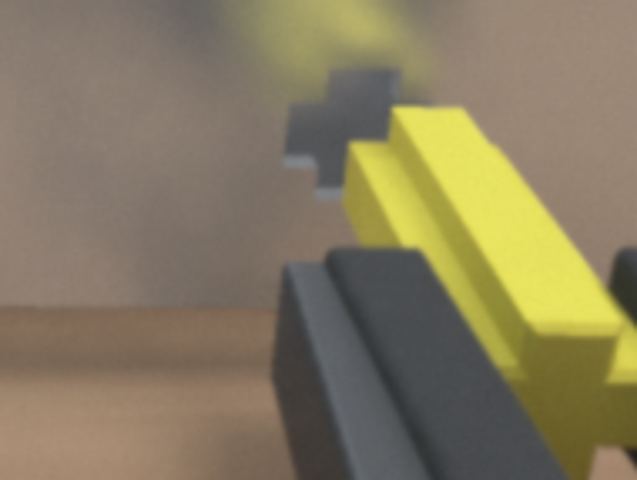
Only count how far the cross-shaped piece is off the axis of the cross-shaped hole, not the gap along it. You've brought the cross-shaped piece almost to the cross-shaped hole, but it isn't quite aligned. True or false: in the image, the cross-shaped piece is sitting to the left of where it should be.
False

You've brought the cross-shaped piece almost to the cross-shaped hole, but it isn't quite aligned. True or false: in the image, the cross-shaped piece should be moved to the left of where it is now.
True

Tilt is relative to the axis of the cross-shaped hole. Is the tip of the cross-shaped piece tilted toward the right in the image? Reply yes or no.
yes
